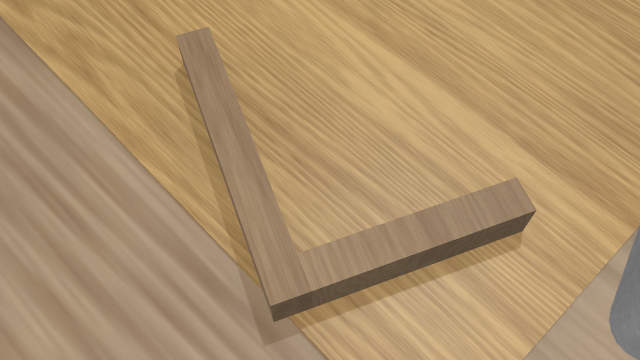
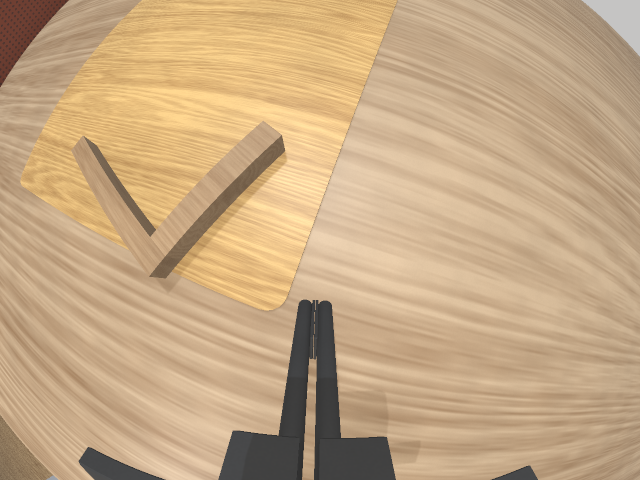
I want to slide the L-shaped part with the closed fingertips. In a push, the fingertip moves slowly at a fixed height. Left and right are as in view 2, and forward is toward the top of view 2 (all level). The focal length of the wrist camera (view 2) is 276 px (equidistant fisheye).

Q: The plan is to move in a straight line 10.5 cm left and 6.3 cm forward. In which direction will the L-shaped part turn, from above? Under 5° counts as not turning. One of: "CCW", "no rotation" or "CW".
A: no rotation

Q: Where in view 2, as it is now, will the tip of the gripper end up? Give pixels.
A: (142, 193)
